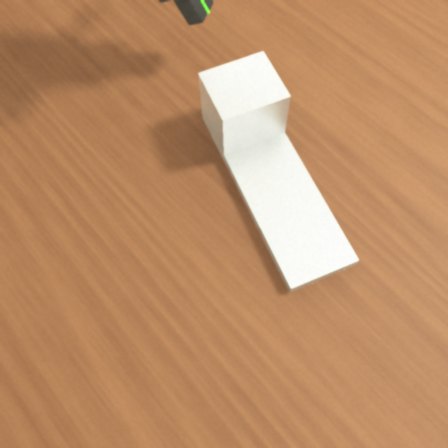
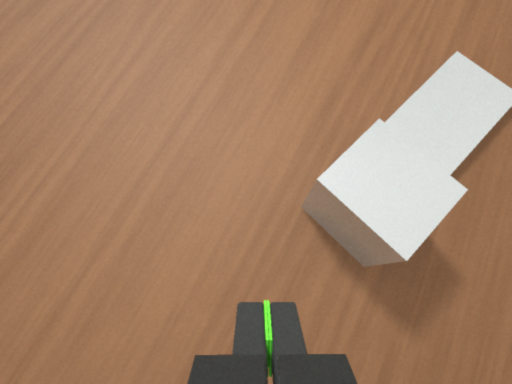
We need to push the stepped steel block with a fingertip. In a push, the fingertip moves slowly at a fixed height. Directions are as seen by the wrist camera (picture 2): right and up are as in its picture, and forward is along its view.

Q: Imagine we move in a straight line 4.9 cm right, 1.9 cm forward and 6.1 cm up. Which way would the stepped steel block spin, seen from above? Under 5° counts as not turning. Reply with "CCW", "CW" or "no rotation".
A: CW

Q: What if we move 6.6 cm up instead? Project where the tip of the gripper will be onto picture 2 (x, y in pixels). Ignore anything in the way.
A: (266, 157)

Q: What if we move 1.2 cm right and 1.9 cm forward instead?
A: (289, 299)

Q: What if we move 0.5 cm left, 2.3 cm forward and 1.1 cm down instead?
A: (254, 319)
